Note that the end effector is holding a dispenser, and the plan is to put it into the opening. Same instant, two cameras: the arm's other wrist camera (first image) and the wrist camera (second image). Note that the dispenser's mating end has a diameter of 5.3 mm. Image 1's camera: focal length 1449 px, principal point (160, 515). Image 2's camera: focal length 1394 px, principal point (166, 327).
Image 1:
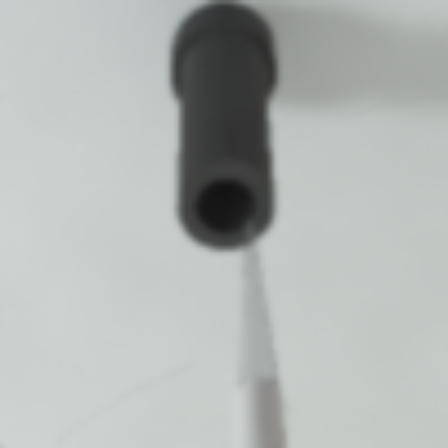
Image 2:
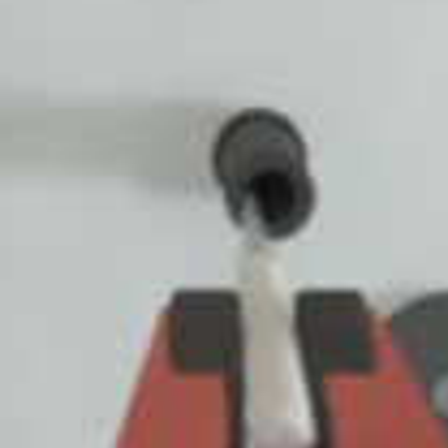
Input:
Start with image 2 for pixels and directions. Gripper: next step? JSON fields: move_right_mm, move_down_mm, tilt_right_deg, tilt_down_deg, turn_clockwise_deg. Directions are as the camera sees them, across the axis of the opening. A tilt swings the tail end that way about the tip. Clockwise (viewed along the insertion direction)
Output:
{"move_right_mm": 3.5, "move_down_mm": 0.5, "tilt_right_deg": 0, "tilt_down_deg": -3, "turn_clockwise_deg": 0}
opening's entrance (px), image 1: (226, 206)
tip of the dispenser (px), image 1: (250, 223)
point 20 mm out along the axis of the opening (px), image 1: (227, 274)
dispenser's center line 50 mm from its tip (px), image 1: (259, 403)
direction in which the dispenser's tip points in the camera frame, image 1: [0.03, -0.58, 0.81]
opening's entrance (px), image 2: (270, 197)
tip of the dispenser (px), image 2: (249, 197)
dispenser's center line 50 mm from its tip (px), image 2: (260, 278)
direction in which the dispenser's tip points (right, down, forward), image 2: [0.03, -0.29, 0.96]
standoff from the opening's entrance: 4 mm
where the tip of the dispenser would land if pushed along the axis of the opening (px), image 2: (248, 193)
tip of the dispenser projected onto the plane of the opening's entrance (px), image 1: (249, 210)

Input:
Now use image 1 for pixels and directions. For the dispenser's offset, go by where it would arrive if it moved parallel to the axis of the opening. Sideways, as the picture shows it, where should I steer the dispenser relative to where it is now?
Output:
Further left

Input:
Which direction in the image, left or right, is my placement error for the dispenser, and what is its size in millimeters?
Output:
Right, 3 mm
